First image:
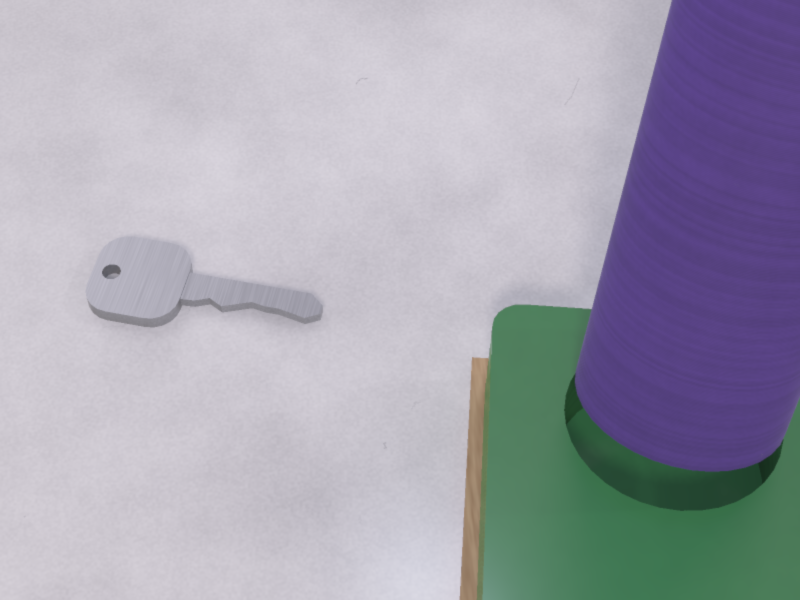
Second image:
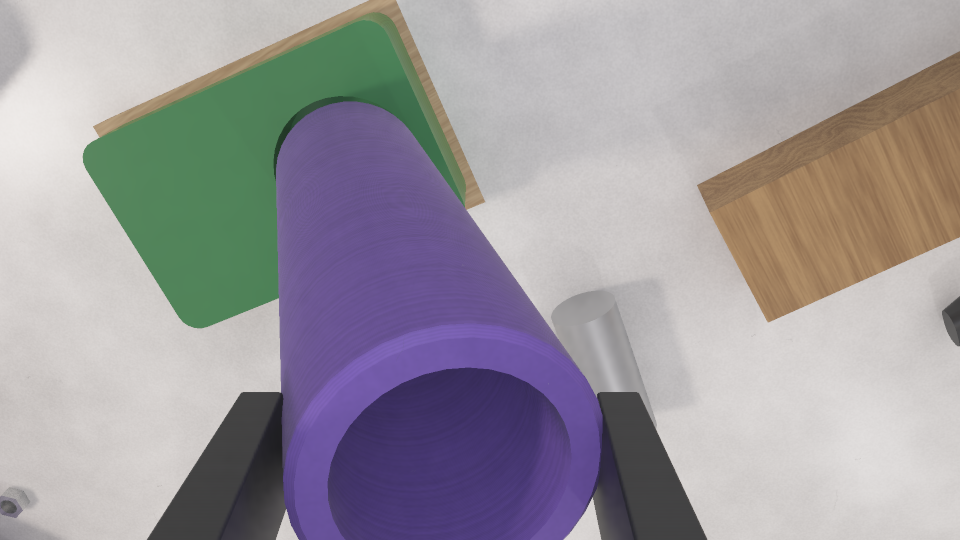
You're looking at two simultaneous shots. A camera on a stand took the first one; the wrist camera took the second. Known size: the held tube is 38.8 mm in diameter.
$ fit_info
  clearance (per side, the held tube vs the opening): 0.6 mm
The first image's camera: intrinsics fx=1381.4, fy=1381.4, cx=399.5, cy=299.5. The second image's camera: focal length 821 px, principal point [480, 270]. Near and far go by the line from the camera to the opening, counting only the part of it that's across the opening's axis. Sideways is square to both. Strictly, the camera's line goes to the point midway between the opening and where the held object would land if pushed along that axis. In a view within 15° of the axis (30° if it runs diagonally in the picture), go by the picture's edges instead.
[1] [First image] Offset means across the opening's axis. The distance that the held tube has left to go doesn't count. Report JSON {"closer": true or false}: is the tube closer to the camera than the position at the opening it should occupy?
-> {"closer": false}
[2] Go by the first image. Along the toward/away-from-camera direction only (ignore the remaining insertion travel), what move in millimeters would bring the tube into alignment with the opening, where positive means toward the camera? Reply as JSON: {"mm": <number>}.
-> {"mm": 1.7}
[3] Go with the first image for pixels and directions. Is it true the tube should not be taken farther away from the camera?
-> Yes
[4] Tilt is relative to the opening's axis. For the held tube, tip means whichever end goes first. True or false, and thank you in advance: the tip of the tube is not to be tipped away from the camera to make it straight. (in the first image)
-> False
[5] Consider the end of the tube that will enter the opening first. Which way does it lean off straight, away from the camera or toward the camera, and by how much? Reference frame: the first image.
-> Toward the camera, 13°
